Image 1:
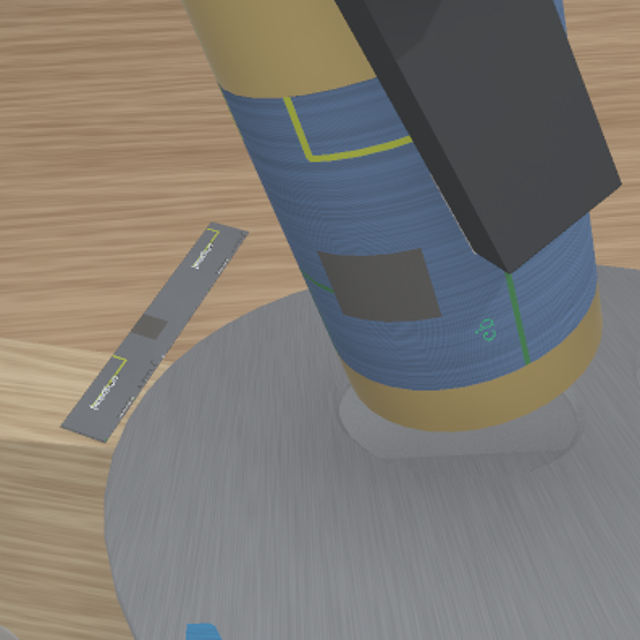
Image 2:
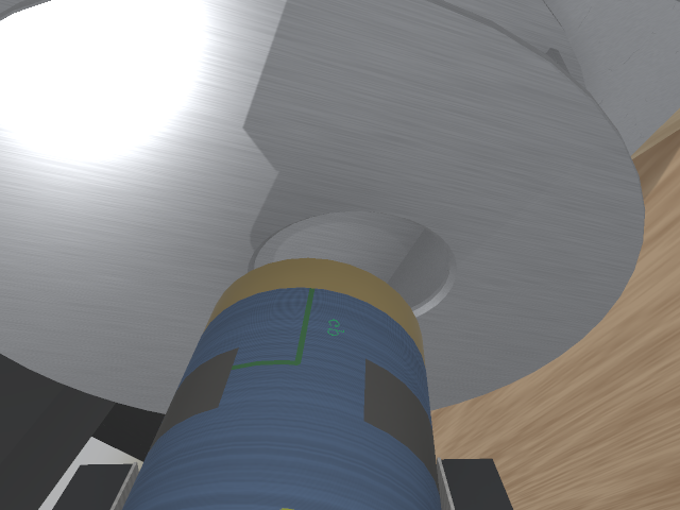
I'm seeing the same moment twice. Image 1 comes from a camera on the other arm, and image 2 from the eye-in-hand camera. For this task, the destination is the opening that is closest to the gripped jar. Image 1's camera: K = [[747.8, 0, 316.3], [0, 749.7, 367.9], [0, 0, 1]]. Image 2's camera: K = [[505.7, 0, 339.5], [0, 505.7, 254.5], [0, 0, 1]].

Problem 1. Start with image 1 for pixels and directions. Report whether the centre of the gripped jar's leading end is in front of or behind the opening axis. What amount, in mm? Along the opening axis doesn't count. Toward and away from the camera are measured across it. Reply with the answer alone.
13 mm in front
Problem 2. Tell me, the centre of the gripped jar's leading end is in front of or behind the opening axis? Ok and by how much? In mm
13 mm in front
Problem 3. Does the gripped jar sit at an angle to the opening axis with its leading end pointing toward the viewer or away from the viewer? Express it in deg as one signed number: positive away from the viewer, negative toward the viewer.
16
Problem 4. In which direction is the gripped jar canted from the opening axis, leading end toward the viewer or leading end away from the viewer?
away
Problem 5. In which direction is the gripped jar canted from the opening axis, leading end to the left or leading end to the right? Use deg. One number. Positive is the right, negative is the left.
15
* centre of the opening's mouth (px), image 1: [455, 401]
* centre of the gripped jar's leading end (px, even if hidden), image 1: [469, 340]
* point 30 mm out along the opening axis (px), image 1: [462, 306]
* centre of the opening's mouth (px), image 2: [351, 281]
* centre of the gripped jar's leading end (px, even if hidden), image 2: [315, 344]
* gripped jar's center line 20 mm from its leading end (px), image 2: [307, 393]
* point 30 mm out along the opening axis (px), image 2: [354, 361]
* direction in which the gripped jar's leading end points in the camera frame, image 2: [0.07, -0.52, 0.85]
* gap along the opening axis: 26 mm
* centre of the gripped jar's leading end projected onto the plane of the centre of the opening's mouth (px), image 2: [316, 273]
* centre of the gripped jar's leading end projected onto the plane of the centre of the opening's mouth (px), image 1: [462, 426]
